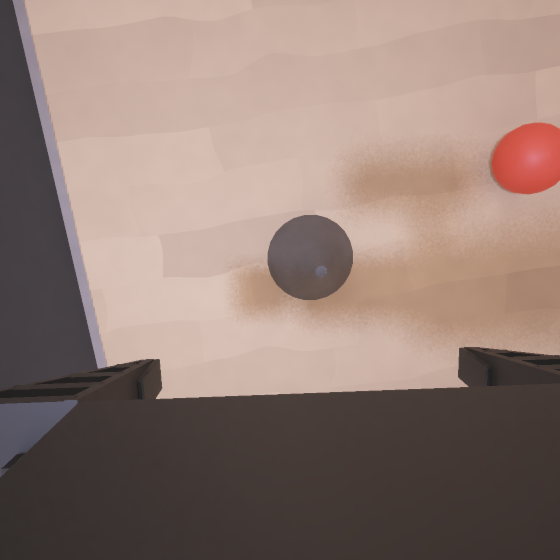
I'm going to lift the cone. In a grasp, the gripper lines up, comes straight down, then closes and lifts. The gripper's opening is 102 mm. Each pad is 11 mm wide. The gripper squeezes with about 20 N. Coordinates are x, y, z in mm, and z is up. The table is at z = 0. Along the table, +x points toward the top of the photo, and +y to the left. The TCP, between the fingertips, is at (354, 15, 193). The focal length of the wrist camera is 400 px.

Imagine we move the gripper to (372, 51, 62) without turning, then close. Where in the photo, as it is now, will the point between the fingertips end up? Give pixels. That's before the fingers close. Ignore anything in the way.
(239, 265)

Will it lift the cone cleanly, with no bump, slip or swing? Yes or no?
No
